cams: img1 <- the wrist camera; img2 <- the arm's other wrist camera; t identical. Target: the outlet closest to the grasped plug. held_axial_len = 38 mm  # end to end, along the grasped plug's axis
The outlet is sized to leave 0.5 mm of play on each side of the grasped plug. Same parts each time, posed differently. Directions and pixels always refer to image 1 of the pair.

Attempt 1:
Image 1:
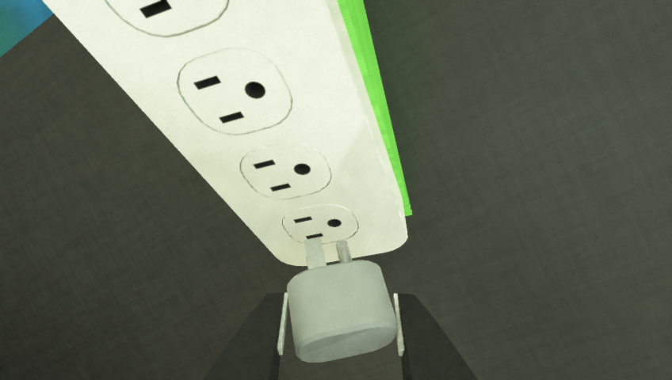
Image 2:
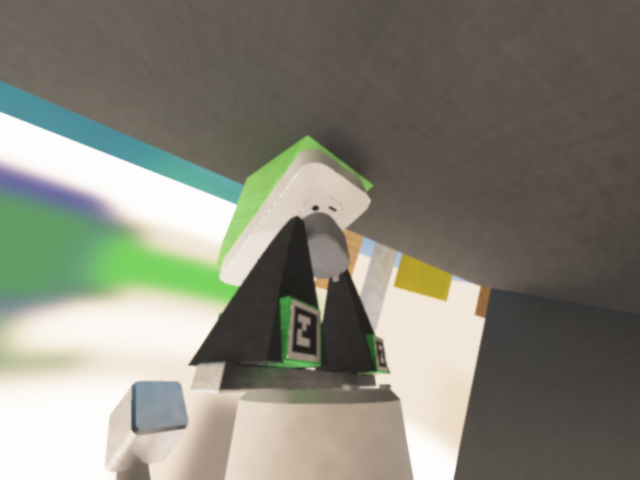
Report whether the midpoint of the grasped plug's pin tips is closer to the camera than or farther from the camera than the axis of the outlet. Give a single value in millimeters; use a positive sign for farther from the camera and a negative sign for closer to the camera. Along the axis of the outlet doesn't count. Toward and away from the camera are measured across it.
-2.3
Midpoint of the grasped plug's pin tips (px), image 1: (326, 245)

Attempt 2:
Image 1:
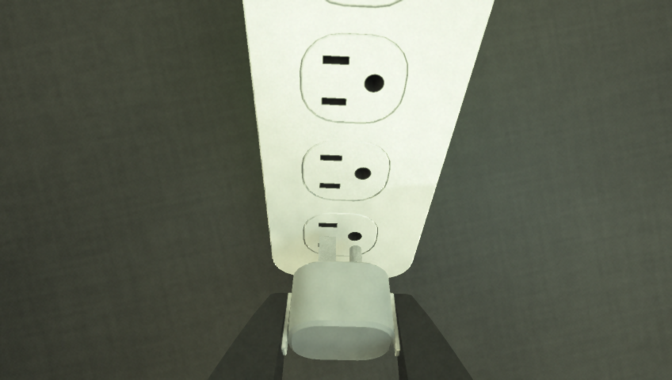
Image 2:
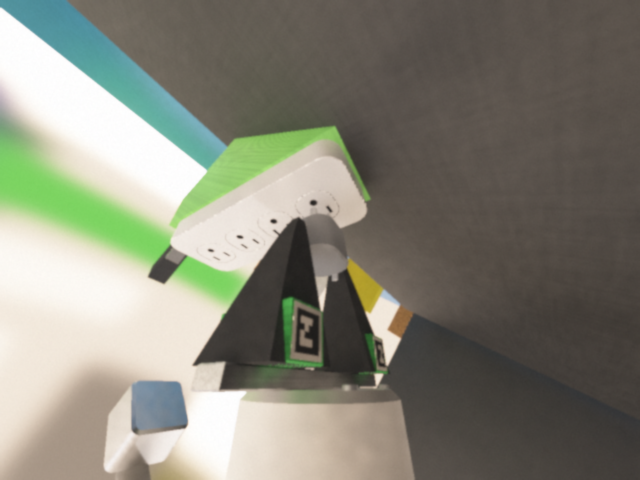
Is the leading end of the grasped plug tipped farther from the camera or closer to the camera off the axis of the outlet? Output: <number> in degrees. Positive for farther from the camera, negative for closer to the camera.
0.1
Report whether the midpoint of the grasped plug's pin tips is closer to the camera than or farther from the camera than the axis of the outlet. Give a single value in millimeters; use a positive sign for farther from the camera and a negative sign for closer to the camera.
-0.2
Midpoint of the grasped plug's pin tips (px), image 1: (340, 247)

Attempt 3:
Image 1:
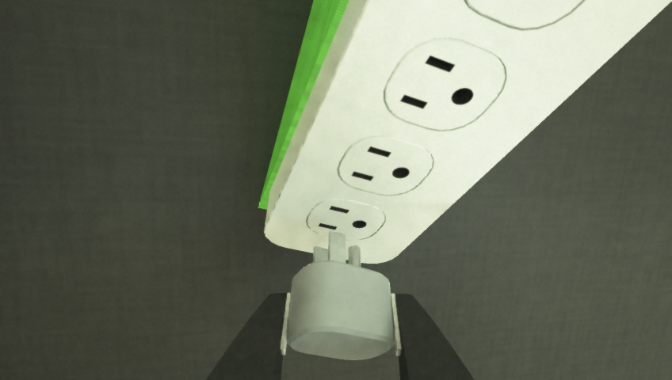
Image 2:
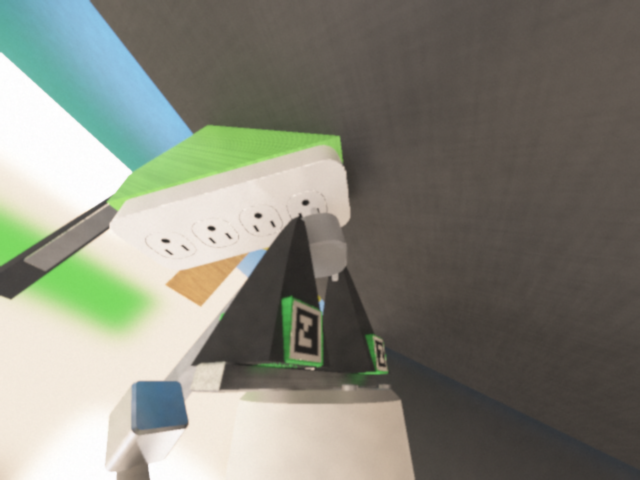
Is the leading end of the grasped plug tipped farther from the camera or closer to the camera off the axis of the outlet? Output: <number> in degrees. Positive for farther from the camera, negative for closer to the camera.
0.6
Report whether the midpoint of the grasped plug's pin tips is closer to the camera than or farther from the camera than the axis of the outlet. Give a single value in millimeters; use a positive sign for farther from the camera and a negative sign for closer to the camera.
3.1
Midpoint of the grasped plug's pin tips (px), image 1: (341, 244)

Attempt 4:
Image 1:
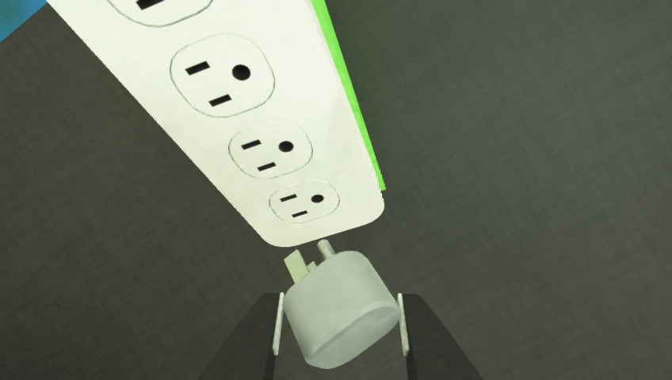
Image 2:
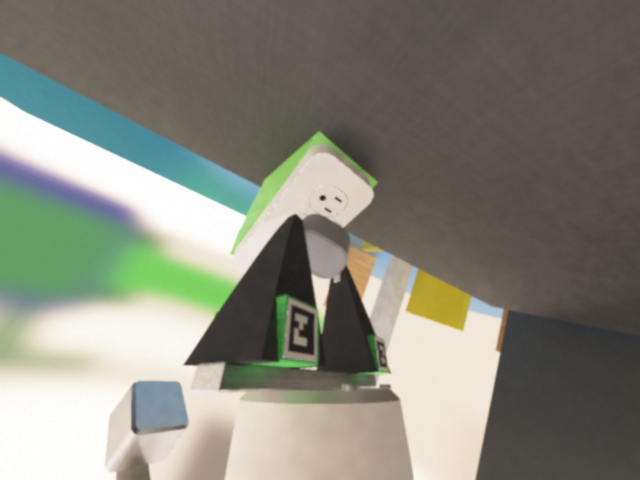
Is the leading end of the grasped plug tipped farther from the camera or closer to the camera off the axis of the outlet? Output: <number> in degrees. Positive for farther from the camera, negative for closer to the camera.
4.8
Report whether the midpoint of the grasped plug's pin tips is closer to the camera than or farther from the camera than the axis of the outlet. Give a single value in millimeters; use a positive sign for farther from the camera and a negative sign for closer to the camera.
-3.7
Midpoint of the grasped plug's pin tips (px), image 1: (310, 252)

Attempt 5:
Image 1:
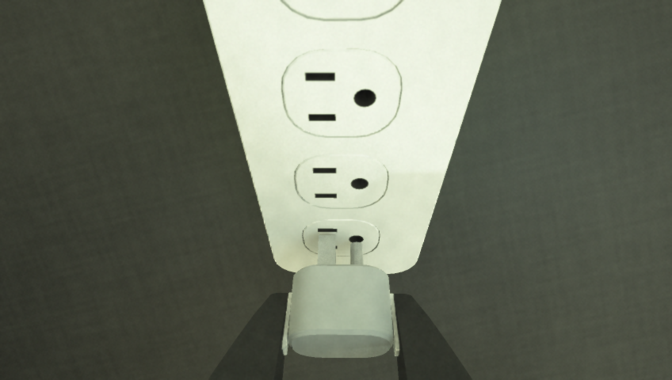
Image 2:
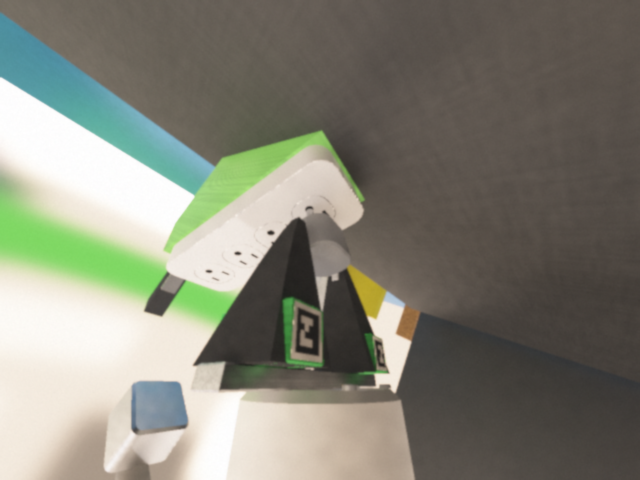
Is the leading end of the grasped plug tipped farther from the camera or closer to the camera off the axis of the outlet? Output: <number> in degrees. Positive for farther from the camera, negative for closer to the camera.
0.0
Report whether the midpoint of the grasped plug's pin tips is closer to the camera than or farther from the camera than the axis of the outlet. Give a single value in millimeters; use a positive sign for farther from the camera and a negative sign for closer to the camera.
0.0
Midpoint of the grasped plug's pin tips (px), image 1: (341, 244)

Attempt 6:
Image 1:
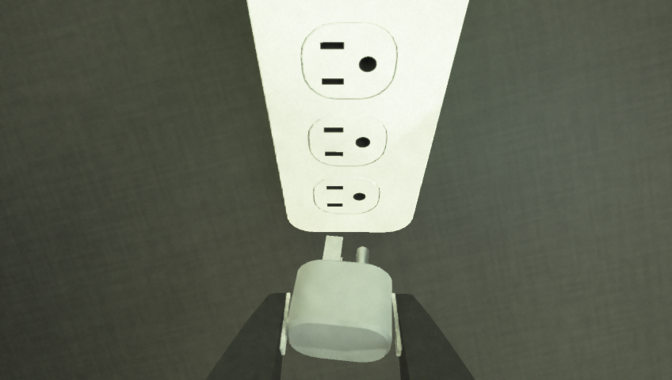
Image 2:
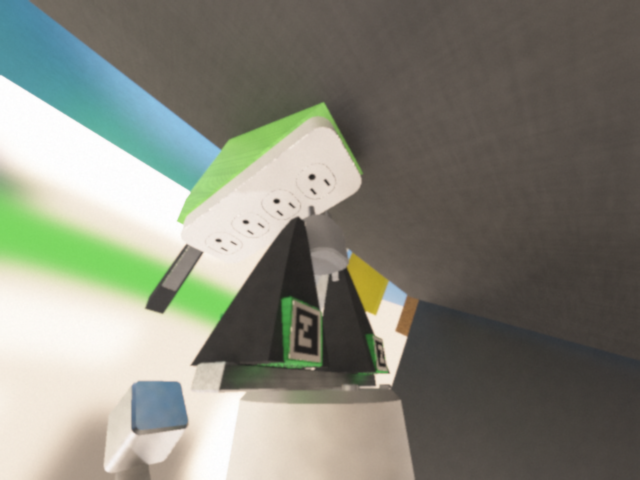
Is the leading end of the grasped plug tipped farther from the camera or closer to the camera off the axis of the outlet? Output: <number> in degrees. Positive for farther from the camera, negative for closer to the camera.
8.0
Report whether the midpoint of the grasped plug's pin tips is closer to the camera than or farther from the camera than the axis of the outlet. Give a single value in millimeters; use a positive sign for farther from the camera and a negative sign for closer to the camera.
-5.6
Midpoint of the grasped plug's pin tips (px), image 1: (347, 248)
